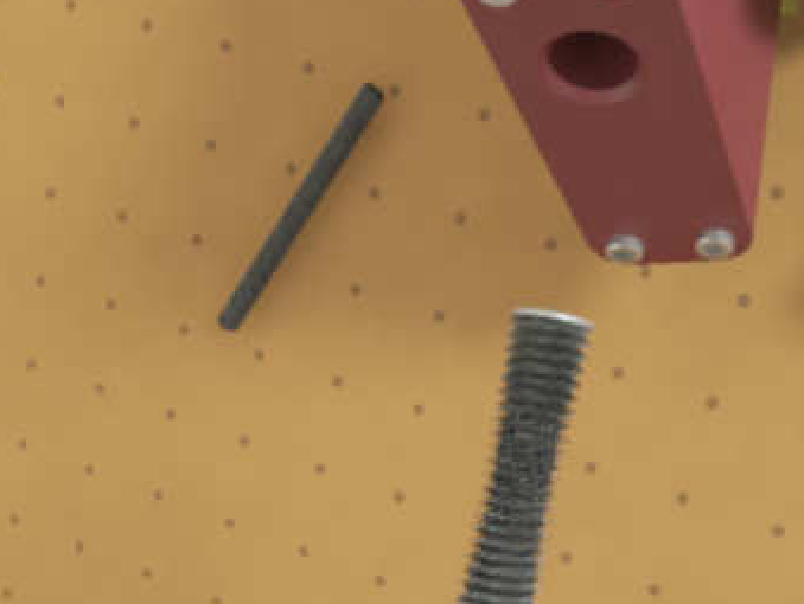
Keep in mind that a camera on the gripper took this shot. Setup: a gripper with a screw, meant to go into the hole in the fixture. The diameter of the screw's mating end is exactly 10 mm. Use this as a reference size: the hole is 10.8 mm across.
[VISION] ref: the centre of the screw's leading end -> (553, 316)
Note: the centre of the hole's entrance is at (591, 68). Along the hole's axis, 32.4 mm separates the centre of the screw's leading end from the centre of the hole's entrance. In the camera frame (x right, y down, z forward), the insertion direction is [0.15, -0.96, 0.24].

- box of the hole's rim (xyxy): [547, 37, 636, 98]
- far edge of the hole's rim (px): (587, 97)
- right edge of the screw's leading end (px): (594, 324)
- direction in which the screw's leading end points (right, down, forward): [0.19, -0.97, -0.12]
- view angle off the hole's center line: 53°
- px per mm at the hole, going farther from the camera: 5.5
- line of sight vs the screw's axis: 83°
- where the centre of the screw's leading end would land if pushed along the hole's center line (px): (590, 74)
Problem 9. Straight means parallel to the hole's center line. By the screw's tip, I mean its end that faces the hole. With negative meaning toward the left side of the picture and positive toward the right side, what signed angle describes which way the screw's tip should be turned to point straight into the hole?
-2°
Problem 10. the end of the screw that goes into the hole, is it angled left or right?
right
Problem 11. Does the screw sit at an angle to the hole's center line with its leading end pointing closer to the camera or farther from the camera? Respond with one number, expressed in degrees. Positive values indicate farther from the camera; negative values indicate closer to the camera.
-21
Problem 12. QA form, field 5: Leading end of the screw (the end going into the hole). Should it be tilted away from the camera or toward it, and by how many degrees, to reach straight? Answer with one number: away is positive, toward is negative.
21°
